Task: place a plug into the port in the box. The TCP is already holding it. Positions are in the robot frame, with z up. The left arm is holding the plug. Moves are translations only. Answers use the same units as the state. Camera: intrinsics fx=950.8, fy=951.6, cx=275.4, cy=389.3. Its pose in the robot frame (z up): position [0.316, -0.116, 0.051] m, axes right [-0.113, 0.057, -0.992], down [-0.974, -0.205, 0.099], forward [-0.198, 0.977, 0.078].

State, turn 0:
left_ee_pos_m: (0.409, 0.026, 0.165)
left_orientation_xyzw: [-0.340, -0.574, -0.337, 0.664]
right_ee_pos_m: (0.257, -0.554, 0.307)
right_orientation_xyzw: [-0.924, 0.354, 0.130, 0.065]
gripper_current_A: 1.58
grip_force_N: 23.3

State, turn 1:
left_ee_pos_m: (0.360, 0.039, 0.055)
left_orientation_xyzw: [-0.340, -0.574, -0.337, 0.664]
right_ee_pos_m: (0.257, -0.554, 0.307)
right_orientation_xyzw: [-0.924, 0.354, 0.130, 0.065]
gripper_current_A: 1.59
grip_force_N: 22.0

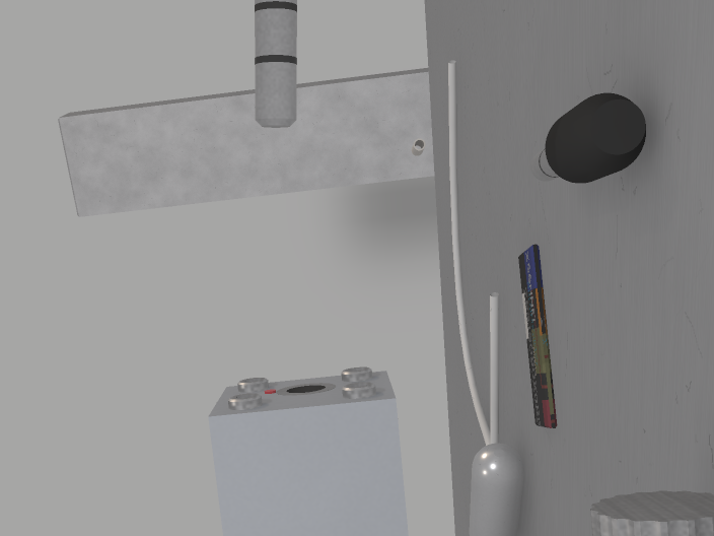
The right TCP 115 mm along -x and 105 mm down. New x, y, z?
(0.142, -0.554, 0.202)
